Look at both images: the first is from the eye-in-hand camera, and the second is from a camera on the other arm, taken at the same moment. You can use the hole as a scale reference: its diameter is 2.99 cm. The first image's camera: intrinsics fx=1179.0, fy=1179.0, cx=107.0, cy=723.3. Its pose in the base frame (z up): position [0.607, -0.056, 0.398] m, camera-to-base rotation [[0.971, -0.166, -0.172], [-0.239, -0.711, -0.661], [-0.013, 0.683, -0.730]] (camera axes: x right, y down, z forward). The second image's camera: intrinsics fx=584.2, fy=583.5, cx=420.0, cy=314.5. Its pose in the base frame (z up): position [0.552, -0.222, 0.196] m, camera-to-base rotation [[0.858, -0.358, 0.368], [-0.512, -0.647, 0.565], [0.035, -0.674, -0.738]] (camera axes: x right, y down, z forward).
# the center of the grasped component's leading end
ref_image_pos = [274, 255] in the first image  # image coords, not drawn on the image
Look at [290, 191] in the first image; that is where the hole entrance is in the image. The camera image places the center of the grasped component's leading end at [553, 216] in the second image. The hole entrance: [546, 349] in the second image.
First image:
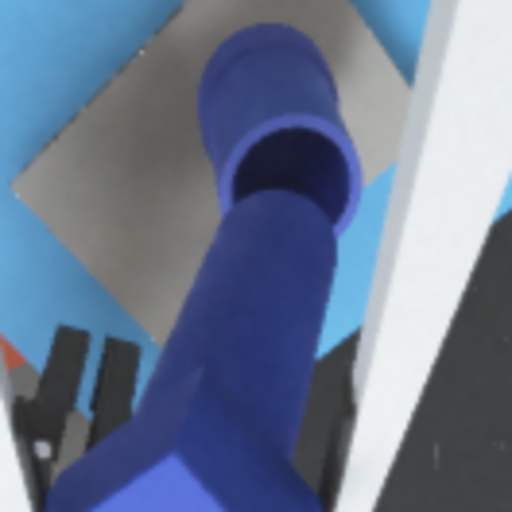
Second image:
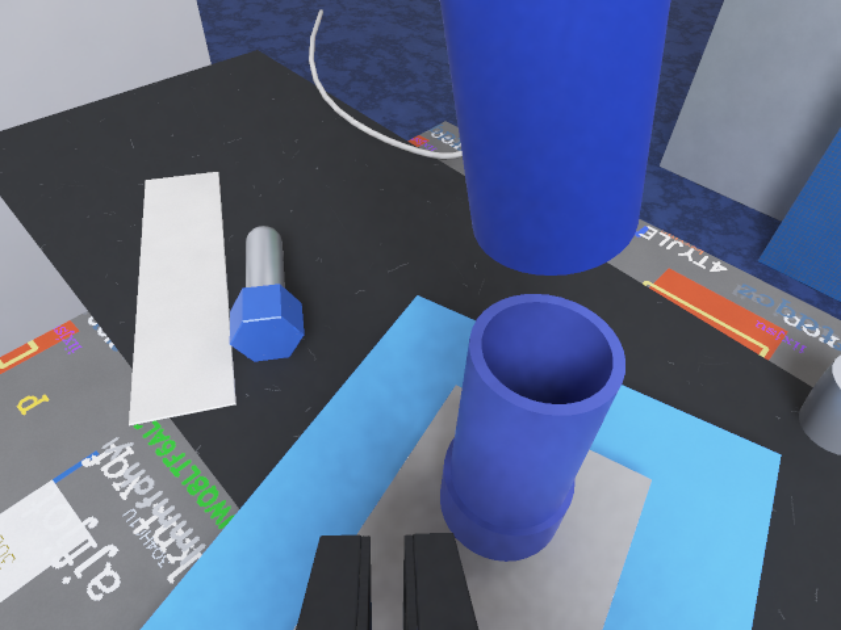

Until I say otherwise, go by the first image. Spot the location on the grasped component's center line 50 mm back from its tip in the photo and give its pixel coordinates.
[242, 350]

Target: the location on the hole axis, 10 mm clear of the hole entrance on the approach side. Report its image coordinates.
[294, 205]

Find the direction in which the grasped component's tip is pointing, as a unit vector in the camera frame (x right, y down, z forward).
[0.23, -0.65, 0.72]

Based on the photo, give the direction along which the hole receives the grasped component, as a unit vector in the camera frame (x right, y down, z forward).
[0.01, -0.68, 0.73]

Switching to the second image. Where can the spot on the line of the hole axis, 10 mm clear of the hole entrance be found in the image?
[555, 320]

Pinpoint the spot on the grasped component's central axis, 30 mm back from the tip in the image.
[552, 48]

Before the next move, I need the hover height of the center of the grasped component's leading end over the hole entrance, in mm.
39.8 mm

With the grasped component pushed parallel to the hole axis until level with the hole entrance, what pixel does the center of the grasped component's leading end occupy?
[517, 357]

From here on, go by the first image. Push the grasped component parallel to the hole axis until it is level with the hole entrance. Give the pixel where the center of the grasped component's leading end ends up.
[259, 192]

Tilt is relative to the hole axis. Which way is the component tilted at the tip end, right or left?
Right

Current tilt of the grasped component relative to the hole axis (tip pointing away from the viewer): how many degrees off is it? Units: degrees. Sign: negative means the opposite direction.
5

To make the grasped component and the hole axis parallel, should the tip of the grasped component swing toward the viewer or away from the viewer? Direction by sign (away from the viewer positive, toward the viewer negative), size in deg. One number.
-5

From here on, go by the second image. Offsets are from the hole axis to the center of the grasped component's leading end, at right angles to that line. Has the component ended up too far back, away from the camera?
No

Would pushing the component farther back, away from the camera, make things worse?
No
